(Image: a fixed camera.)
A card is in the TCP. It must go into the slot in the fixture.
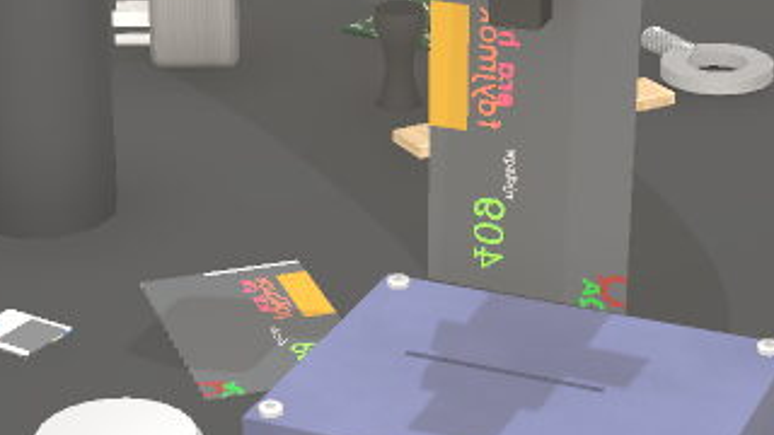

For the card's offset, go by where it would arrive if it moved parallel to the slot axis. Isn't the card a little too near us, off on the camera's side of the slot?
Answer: Yes
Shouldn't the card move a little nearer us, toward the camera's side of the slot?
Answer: No
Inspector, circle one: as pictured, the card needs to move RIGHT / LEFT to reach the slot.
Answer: Left
